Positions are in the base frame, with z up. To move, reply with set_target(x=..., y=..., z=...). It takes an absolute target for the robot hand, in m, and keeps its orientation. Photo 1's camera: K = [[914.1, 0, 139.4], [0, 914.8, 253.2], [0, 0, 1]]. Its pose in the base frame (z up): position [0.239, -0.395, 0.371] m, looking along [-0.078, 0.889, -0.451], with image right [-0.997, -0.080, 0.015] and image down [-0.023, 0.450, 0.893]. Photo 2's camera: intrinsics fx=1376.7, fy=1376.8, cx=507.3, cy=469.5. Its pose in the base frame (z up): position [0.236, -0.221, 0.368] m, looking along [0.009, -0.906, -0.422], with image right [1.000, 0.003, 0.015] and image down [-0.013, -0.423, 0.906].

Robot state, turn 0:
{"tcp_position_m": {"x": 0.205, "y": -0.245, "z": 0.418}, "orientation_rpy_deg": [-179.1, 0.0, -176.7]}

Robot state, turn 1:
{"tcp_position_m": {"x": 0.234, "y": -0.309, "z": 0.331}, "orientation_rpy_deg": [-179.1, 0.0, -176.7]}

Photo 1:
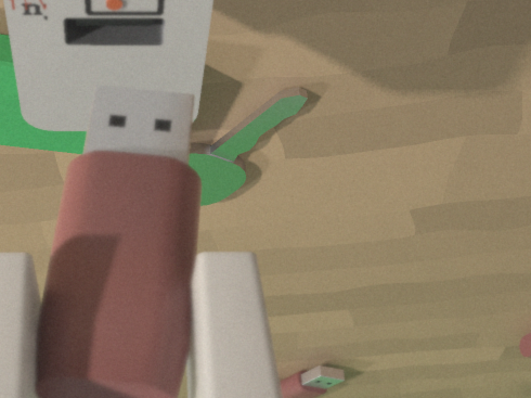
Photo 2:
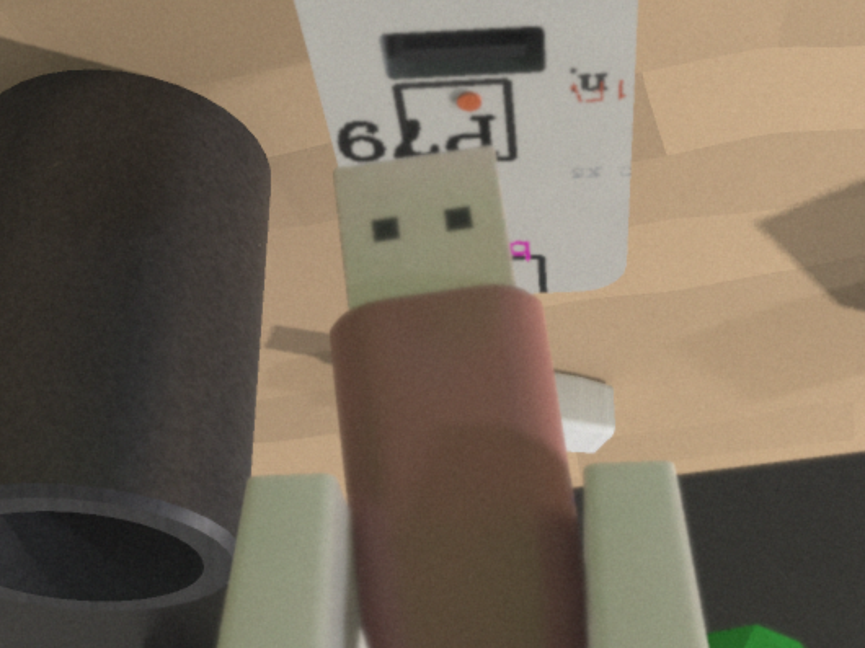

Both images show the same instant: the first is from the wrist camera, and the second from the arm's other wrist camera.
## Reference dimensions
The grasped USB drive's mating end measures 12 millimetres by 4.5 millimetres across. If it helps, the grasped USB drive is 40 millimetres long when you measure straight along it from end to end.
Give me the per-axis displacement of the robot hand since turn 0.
{"x": 0.029, "y": -0.064, "z": -0.087}
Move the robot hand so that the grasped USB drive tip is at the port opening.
set_target(x=0.238, y=-0.309, z=0.320)
